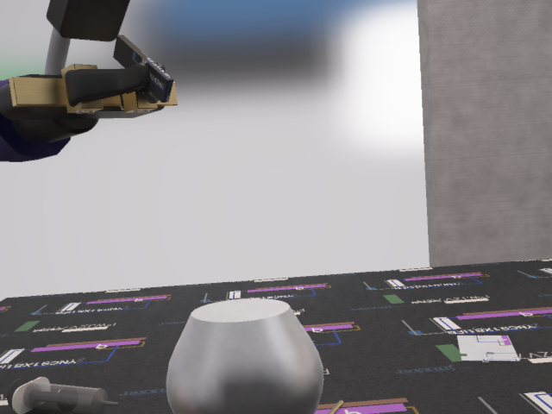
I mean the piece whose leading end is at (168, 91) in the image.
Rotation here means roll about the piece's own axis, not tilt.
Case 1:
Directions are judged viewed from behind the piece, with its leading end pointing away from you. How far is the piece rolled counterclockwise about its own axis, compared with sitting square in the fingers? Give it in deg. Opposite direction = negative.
-6
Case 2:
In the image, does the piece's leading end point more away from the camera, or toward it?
toward
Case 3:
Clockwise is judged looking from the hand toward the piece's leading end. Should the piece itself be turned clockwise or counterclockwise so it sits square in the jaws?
counterclockwise
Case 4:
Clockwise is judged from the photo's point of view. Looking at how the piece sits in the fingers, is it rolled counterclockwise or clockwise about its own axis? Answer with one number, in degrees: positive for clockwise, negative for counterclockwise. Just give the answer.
-6
